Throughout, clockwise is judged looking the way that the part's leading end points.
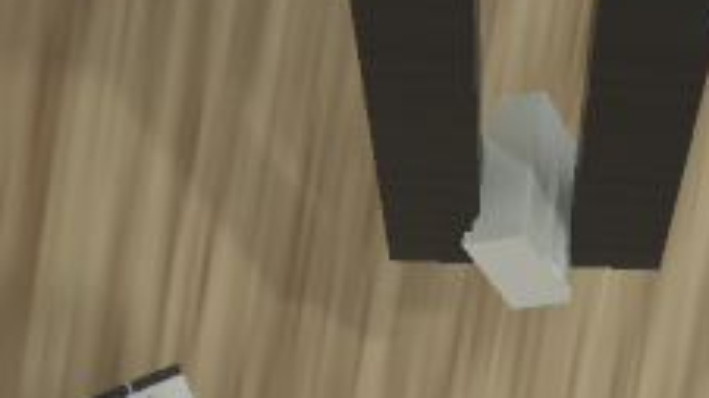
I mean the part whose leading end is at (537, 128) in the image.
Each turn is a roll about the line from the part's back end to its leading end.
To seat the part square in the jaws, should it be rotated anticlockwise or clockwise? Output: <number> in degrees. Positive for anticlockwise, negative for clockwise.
-25.3
